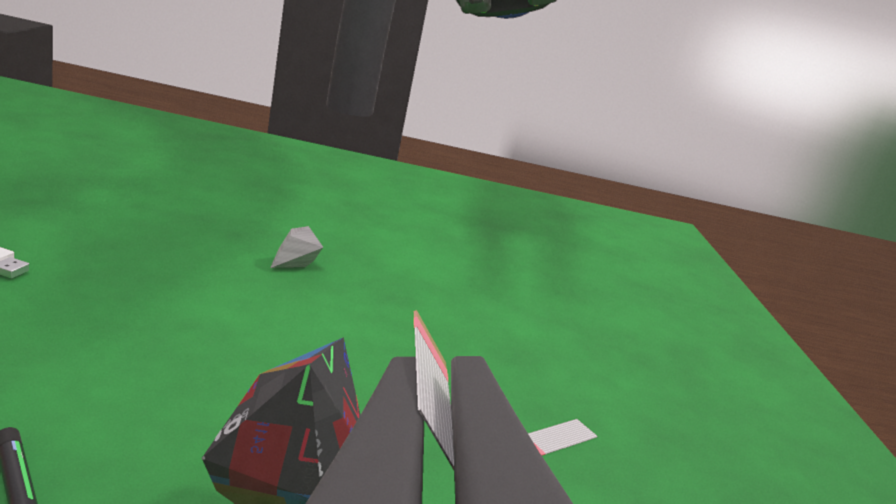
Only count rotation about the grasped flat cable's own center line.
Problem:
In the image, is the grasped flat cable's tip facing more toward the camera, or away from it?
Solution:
away
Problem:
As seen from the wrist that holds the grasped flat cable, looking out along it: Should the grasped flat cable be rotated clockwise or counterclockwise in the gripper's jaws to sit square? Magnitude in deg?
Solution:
clockwise, 27°
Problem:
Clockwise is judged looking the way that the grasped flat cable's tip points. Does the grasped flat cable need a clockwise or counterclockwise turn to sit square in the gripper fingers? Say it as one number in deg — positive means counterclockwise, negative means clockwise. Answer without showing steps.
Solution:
-27
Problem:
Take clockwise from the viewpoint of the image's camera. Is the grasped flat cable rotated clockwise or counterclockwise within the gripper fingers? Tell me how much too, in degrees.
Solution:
counterclockwise, 27°
